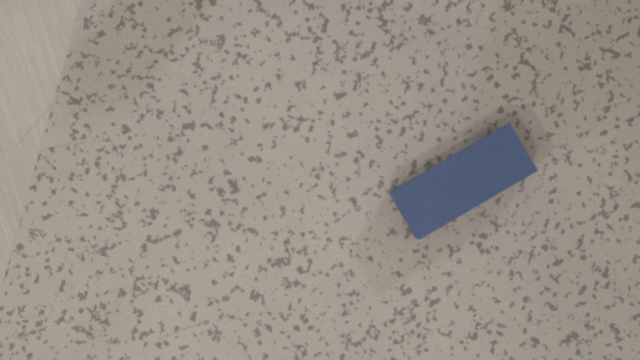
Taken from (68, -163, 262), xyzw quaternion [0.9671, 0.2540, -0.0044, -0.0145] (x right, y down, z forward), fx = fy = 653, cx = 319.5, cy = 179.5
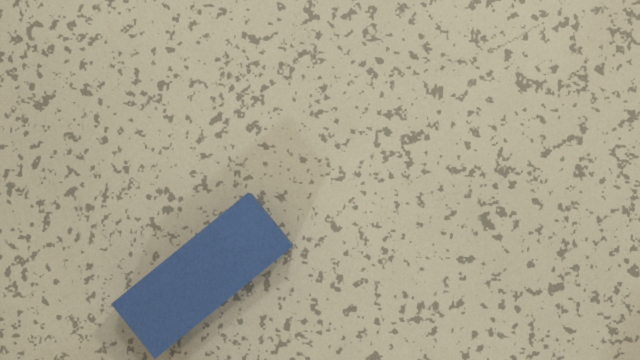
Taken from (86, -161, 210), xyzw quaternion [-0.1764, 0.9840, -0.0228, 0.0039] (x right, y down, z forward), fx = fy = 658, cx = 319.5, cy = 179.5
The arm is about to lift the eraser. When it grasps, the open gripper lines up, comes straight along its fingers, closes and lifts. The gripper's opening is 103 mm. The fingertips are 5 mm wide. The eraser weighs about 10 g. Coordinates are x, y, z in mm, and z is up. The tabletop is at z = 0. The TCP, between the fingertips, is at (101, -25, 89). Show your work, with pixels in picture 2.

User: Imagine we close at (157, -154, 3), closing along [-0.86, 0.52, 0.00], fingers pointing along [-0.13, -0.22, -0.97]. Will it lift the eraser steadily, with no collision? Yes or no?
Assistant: Open fingertips: (2, 25) and (201, 280)
Their height above the table: 3 mm
Way in: a finger hits the eraser at (190, 298).
Answer: No
